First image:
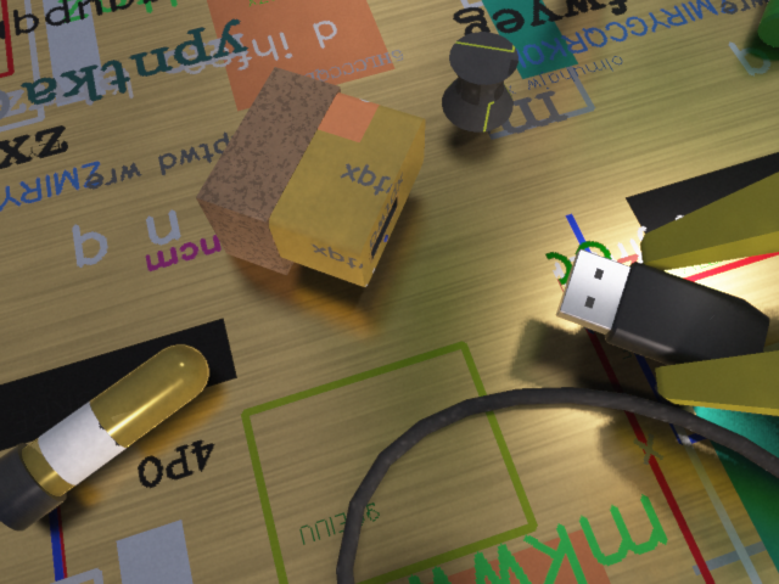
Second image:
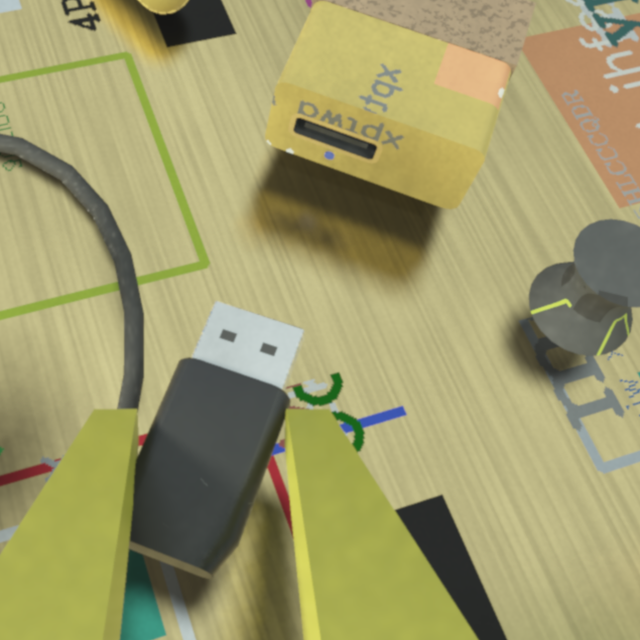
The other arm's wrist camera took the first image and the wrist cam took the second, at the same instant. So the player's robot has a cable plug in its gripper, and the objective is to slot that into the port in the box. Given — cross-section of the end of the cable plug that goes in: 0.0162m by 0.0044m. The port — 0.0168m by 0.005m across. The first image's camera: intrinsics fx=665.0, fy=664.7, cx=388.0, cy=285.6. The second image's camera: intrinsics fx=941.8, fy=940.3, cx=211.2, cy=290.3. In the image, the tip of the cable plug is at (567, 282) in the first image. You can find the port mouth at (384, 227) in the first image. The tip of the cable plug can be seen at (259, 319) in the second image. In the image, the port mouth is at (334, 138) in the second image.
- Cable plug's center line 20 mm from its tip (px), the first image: (654, 313)
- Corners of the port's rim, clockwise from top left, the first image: (397, 194), (397, 205), (371, 260), (370, 251)
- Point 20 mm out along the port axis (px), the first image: (462, 254)
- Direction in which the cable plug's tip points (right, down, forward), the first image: [-0.93, -0.35, 0.13]
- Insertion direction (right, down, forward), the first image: [-0.93, -0.33, 0.18]
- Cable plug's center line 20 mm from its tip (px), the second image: (217, 424)
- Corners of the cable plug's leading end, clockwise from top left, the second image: (215, 299), (305, 328), (304, 339), (215, 310)
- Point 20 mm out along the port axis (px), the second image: (302, 217)
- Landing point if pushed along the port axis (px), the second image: (338, 127)
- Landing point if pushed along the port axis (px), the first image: (384, 220)

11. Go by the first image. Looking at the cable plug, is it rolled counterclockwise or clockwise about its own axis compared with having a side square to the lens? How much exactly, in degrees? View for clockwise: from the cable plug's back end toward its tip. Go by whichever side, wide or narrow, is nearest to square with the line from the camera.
22° clockwise

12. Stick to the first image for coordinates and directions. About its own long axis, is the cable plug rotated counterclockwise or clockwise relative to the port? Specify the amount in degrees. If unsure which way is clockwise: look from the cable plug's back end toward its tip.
6° counterclockwise

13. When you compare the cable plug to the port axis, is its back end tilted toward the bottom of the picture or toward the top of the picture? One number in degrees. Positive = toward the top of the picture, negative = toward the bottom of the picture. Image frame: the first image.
-1

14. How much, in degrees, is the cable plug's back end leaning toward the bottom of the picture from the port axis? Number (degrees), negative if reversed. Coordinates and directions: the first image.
1

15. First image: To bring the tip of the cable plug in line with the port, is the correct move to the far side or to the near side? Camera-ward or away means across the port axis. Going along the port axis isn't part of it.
Far side

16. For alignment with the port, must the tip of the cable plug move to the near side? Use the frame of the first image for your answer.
No

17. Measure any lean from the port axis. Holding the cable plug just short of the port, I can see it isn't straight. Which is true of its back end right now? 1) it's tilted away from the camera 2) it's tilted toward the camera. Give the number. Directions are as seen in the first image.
1

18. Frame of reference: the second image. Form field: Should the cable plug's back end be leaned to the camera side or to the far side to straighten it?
The back end should be leaned 3° to the camera side.

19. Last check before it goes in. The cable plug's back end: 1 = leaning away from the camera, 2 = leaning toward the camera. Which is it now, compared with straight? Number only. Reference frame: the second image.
1
